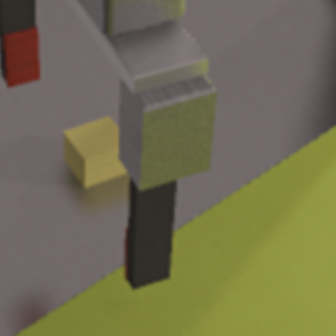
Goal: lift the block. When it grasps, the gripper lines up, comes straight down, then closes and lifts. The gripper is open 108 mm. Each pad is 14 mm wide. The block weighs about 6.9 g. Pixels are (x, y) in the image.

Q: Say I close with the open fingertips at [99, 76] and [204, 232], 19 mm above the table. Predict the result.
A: The fingers miss it, and close on air.
